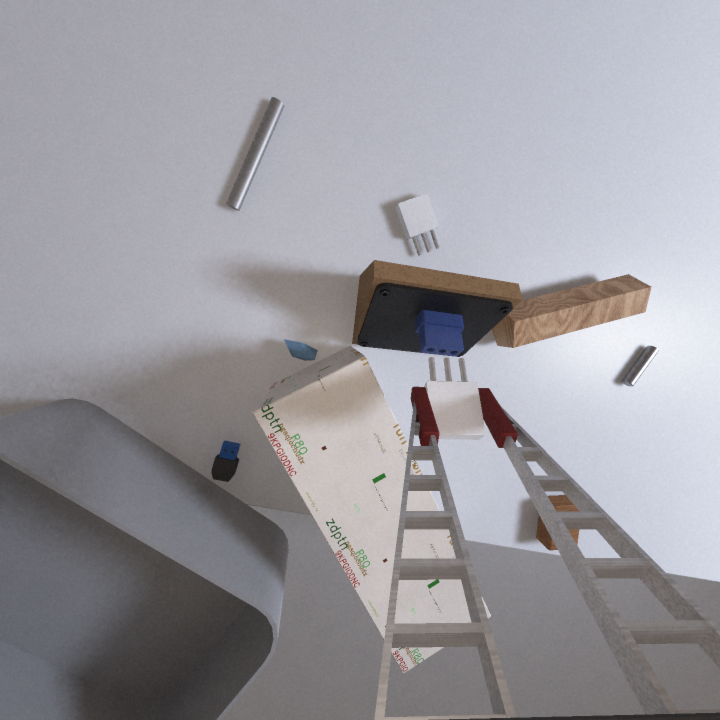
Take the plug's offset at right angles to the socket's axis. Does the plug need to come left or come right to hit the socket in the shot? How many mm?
Left, 2.1 mm
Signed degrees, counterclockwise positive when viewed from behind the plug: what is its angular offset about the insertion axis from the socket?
+10
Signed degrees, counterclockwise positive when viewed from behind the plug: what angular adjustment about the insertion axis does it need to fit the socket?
-10
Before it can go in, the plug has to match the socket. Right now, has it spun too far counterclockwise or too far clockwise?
counterclockwise
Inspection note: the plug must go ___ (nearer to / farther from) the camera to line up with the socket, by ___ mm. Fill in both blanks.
Farther from, 29.5 mm
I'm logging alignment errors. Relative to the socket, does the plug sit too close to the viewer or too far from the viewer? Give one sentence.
It sits too close to the viewer.
